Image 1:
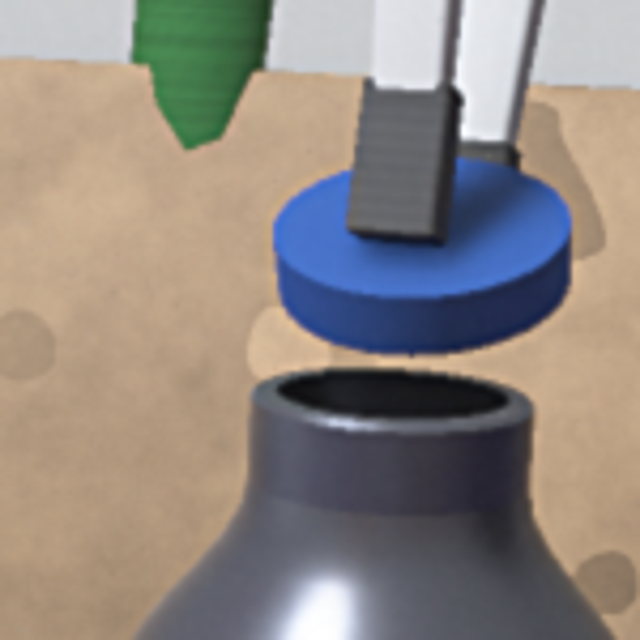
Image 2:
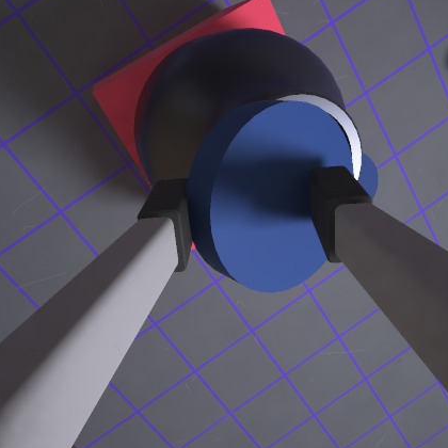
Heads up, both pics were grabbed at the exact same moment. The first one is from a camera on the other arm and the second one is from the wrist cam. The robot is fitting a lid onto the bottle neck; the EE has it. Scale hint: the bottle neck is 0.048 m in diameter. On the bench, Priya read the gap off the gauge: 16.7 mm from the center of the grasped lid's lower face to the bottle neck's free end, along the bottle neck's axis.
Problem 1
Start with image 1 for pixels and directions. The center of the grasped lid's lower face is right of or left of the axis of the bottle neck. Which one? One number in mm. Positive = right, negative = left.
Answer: 4

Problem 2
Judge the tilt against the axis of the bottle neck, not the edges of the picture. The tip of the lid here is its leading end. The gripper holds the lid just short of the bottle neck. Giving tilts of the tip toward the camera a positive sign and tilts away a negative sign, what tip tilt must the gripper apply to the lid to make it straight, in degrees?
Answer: +21°

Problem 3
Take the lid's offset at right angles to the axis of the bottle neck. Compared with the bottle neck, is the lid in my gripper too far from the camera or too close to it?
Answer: It's too far from the camera.

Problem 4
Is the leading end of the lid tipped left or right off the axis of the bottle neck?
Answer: right

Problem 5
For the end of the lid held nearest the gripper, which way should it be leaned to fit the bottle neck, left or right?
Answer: right
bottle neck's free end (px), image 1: x=393, y=393
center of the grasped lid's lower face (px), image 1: x=425, y=281
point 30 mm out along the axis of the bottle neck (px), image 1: x=402, y=215
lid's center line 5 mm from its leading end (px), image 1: x=423, y=256
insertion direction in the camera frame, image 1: [-0.06, 0.97, 0.22]
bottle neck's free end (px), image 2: x=296, y=167
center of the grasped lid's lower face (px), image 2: x=261, y=192
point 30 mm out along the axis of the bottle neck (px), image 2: x=342, y=191
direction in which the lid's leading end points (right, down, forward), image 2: [-0.55, -0.19, 0.81]
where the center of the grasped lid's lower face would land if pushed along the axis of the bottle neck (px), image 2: x=244, y=178
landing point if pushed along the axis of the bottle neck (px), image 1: x=420, y=374

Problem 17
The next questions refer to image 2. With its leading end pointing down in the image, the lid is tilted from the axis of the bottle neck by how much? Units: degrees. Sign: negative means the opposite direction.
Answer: 3

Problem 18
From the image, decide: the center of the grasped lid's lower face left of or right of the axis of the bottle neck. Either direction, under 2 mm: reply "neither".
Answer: left

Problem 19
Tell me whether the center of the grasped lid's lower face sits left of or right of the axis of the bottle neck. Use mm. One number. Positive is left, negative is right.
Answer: 18
